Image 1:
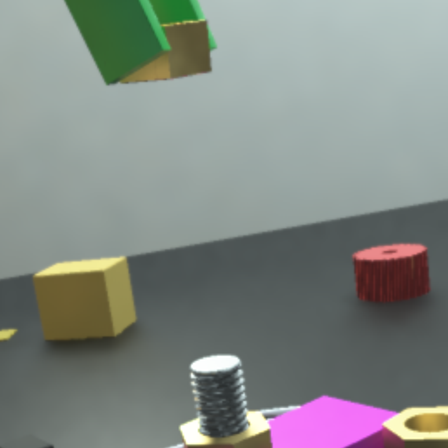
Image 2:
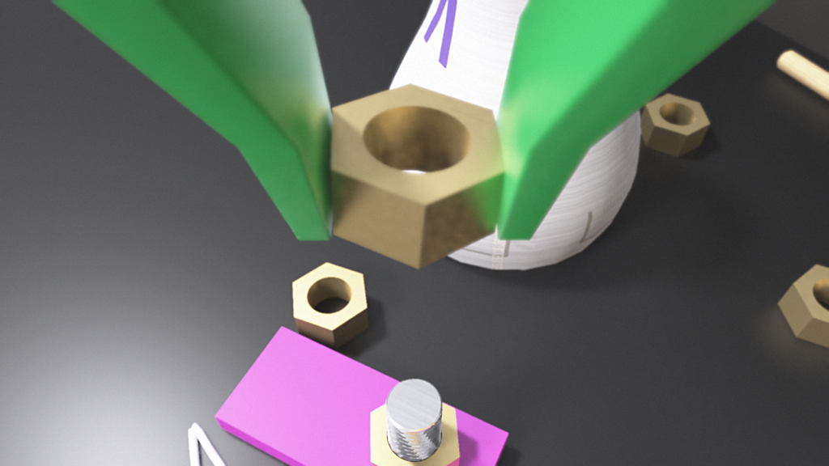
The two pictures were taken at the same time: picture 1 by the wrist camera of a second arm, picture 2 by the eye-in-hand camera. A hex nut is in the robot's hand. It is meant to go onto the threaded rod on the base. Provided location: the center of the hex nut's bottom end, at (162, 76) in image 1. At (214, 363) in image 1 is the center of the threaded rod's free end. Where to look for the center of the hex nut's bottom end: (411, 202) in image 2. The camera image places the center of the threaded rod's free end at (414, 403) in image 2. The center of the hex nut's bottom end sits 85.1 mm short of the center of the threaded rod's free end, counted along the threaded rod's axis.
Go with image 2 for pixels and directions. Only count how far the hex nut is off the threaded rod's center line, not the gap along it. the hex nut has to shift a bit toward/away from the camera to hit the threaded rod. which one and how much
away, 4 mm
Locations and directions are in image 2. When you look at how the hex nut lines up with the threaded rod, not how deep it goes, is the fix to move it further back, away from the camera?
Yes
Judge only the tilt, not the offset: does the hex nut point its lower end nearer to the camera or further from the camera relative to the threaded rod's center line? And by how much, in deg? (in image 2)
nearer, 4°
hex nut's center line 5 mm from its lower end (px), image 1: (160, 58)
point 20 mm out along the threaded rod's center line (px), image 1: (205, 299)
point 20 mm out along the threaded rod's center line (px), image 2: (414, 368)
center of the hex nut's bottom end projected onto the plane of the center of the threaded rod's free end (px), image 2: (412, 416)
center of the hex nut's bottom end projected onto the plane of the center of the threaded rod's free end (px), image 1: (204, 362)
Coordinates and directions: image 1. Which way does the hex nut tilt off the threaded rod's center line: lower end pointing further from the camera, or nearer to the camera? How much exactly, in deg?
further, 5°
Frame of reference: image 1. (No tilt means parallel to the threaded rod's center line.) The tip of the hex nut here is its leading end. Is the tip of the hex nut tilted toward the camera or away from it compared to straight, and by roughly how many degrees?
Away from the camera, 5°
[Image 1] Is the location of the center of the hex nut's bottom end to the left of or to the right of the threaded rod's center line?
left
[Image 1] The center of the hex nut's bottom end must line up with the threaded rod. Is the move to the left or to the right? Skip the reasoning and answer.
right
